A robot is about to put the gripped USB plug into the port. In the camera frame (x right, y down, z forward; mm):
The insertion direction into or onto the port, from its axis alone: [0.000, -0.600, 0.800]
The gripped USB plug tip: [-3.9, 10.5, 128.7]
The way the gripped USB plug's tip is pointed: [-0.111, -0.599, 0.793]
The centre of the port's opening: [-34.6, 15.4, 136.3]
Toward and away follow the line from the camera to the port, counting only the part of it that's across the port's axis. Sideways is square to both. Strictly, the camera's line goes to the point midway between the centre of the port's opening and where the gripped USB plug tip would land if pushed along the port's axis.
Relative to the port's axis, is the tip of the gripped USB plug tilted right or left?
left

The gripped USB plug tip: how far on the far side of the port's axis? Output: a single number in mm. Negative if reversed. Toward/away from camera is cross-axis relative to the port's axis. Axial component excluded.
-15

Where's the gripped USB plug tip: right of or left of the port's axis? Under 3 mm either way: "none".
right
